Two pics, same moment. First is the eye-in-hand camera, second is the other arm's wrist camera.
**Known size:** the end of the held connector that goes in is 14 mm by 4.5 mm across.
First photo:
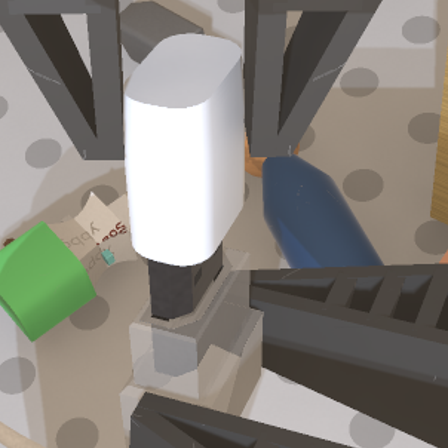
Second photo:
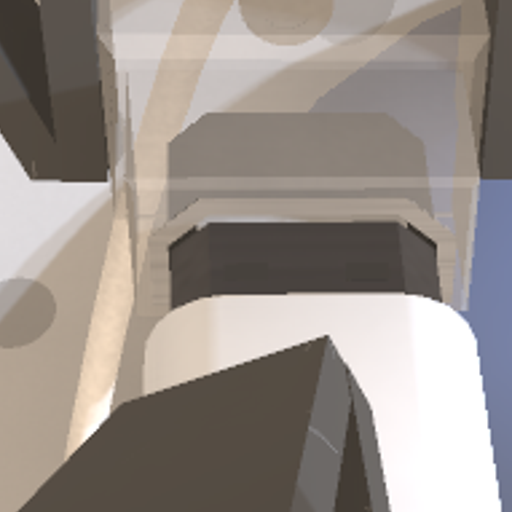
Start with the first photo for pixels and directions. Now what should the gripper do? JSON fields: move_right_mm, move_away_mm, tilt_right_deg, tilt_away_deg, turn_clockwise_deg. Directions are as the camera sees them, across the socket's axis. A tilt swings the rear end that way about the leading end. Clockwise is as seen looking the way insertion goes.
{"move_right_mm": 0.0, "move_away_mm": 0.0, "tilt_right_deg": 0, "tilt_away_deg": 0, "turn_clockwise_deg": 0}
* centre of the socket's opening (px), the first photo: (191, 286)
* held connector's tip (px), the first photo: (191, 284)
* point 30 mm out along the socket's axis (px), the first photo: (182, 52)
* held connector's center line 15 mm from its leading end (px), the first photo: (187, 180)
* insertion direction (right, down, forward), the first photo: [0.01, 0.66, 0.75]
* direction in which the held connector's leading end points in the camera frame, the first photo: [0.01, 0.66, 0.75]
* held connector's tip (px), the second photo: (303, 254)
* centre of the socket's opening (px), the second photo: (303, 252)
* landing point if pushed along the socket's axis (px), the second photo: (303, 252)
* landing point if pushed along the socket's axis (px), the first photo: (191, 285)
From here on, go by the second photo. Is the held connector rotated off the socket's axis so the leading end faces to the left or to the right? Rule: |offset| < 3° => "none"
none
